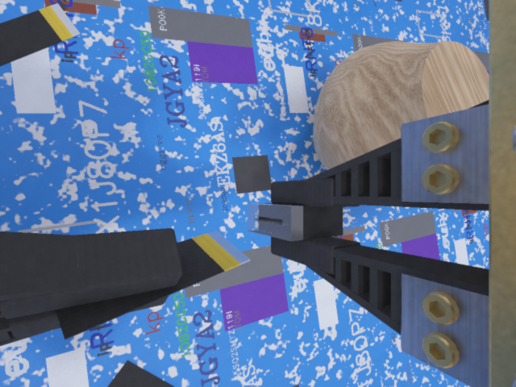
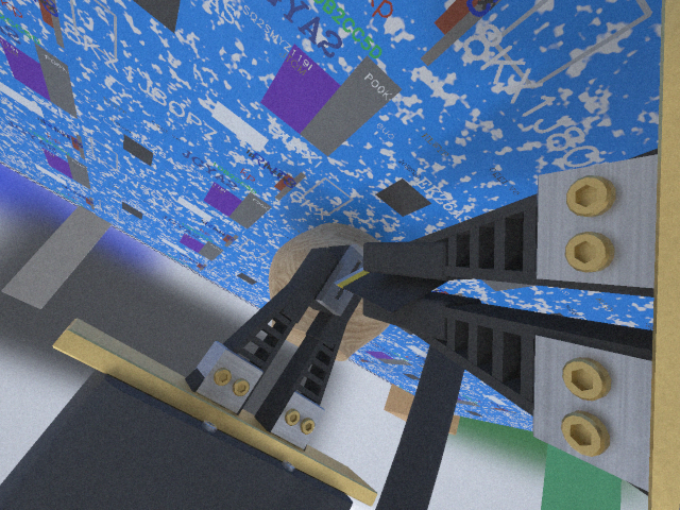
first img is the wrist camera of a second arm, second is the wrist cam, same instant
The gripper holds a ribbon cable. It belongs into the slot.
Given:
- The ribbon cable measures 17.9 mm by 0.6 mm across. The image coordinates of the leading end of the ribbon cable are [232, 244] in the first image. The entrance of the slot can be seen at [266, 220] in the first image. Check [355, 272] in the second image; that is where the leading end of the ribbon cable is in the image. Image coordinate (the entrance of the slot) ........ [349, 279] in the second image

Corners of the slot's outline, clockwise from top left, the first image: [253, 215], [282, 219], [282, 225], [253, 220]
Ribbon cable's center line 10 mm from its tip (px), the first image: [206, 253]
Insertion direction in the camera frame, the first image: [0.86, 0.00, 0.52]
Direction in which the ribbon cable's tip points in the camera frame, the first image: [0.71, -0.14, 0.69]
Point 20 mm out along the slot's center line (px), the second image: [379, 281]
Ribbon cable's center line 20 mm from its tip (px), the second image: [376, 279]
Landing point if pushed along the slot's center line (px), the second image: [335, 271]
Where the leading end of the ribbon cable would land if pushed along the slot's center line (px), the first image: [268, 240]

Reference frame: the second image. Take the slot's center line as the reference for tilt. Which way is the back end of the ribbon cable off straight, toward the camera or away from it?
Toward the camera, by 14°.

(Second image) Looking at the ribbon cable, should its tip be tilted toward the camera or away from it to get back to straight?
toward

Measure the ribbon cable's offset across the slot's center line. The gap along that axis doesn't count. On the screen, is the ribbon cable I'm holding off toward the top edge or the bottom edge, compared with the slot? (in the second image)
top

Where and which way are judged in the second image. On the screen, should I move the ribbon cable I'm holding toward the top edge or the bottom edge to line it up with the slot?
bottom

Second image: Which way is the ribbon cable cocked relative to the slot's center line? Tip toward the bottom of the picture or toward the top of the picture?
Up

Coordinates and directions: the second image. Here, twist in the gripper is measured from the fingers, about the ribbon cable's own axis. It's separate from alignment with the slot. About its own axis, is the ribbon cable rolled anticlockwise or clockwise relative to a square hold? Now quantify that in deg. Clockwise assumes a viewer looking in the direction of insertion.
27 degrees anticlockwise

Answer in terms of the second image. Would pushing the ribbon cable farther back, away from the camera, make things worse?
No

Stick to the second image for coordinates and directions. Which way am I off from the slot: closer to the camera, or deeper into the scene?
Closer to the camera.

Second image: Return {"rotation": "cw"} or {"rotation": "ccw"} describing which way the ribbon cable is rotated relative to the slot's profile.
{"rotation": "cw"}

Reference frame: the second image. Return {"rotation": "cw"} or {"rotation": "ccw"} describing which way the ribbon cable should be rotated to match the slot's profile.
{"rotation": "ccw"}
